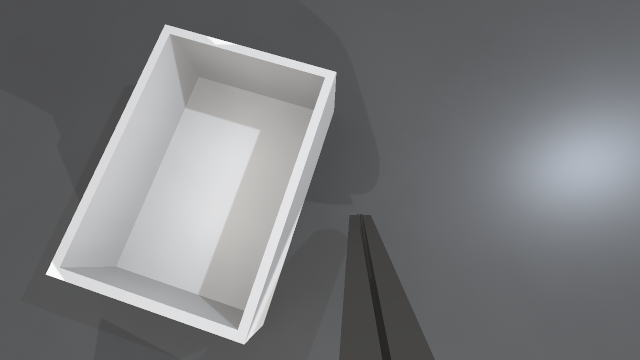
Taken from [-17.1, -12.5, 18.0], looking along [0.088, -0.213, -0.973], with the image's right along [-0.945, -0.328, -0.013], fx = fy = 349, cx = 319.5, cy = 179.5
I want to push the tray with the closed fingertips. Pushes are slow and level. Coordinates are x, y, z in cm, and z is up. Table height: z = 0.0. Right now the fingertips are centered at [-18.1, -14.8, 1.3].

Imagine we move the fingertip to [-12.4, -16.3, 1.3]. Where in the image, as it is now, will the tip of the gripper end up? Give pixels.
[260, 156]

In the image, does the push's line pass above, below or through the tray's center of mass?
Above it

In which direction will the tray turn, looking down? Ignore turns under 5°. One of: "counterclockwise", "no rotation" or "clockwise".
counterclockwise
